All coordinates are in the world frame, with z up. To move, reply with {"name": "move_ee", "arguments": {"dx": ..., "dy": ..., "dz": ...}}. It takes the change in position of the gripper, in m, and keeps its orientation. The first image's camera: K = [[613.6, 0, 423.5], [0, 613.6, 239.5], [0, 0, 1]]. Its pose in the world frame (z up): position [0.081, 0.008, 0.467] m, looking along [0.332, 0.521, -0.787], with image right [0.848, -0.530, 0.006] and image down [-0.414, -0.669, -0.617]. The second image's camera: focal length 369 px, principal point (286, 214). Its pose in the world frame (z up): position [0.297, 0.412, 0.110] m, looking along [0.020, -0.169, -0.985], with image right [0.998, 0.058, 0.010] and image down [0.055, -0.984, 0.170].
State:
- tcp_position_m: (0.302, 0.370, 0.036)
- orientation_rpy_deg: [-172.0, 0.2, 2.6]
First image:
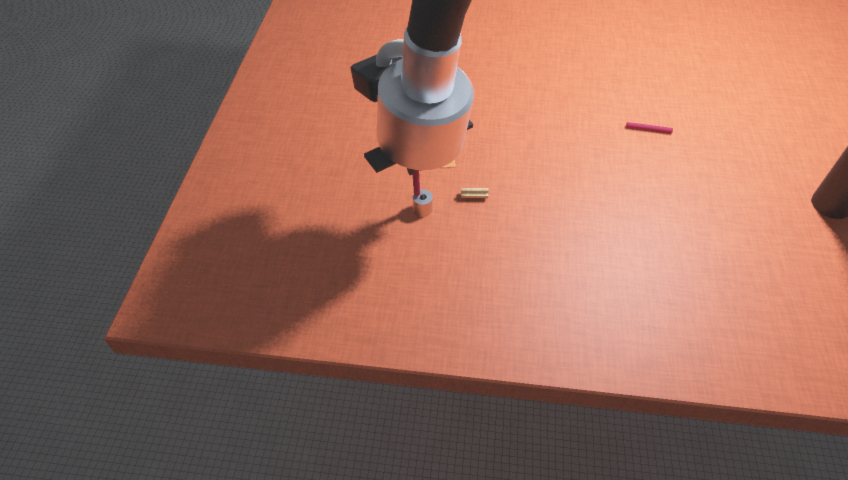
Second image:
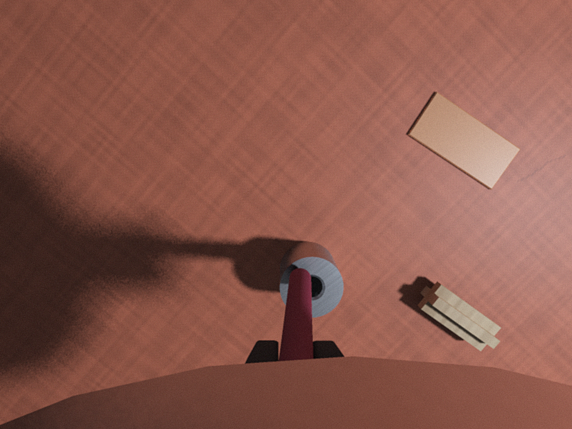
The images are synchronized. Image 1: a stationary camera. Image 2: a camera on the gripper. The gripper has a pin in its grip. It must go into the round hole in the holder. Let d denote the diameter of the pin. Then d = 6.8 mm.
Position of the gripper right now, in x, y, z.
(0.302, 0.370, 0.036)

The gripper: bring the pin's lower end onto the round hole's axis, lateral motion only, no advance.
{"name": "move_ee", "arguments": {"dx": 0.004, "dy": -0.004, "dz": 0.000}}
